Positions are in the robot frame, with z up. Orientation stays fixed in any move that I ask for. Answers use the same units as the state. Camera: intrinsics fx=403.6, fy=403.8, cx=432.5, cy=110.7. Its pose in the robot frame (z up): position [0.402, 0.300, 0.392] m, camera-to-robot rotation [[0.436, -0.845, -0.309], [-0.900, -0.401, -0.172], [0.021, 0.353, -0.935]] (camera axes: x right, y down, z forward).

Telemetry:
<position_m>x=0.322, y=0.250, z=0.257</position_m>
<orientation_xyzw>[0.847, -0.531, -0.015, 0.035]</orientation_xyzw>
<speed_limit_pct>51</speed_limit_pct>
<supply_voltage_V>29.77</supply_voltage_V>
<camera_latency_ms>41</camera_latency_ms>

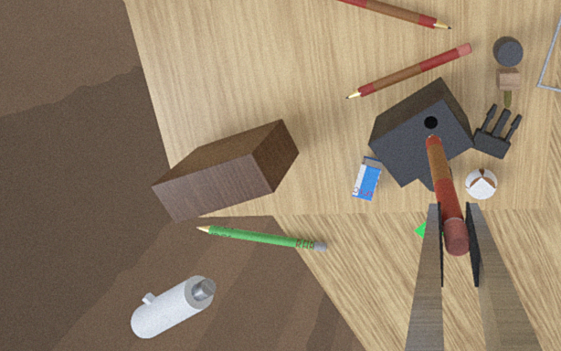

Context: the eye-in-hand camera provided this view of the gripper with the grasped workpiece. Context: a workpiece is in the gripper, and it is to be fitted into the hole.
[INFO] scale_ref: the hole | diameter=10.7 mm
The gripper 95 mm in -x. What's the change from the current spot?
x=-0.095, y=0.000, z=0.000
